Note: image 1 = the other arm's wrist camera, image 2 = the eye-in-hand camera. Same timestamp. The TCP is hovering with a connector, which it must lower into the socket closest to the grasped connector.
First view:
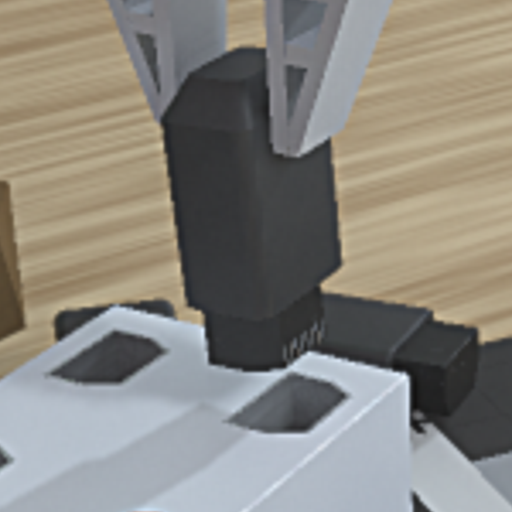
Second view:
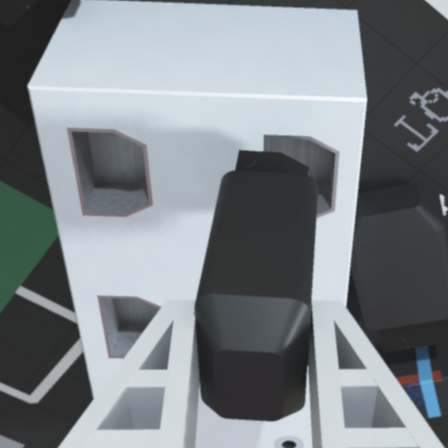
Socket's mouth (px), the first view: (293, 405)
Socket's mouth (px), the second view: (300, 180)
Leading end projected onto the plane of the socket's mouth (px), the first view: (276, 392)
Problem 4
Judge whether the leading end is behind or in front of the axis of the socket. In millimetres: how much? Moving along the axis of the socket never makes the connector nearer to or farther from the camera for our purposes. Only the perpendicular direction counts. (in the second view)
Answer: 2.7 mm in front
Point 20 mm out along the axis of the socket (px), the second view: (299, 242)
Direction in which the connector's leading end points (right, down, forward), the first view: [0.06, 0.84, 0.54]
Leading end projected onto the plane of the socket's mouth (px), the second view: (275, 169)
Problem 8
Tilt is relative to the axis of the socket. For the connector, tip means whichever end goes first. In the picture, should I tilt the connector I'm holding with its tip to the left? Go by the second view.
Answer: Yes
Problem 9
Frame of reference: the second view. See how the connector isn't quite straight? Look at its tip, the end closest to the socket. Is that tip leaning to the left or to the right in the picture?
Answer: Right
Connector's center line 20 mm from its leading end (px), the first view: (260, 238)
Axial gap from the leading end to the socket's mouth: 8.5 mm
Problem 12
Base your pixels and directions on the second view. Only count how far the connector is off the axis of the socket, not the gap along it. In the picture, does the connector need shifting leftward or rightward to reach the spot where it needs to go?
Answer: It needs shifting rightward.
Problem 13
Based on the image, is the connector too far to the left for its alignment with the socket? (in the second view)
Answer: Yes
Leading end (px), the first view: (273, 348)
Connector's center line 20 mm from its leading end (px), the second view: (265, 260)
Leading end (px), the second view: (273, 193)
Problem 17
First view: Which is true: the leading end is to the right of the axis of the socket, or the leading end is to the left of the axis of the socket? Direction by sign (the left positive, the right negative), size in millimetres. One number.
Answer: +2.8
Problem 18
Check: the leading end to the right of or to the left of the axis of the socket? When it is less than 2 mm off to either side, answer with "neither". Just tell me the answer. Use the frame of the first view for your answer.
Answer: Left
